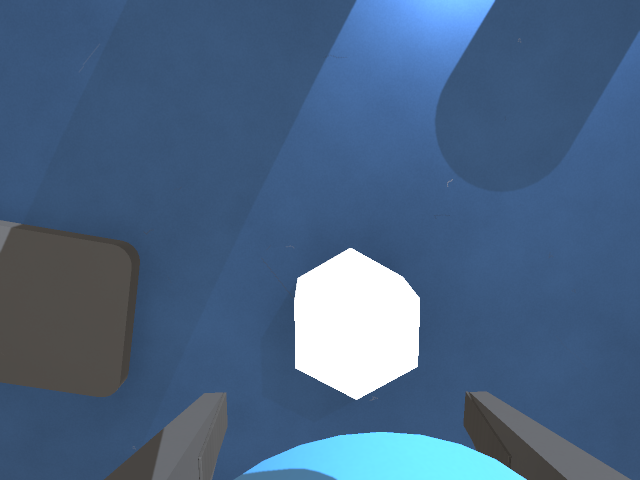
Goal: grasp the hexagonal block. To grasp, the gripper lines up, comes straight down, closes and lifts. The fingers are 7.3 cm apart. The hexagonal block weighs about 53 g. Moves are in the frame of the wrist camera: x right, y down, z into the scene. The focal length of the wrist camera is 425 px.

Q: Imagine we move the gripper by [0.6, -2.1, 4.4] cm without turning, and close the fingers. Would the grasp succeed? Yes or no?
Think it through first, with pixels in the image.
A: Open fingertips: [264, 314] and [442, 313]
Their height above the table: 1.6 cm
Way in: clear.
The fingers overlap it by 1.5 cm from their tips.
Width at the pads: 4.6 cm
Once gripped, the pads press on it head-on.
Weight: about 53 g
Center of mass: [353, 319], 0.2 cm horizontally from the middle of where it's gripped
The pads can hold that.
Answer: Yes
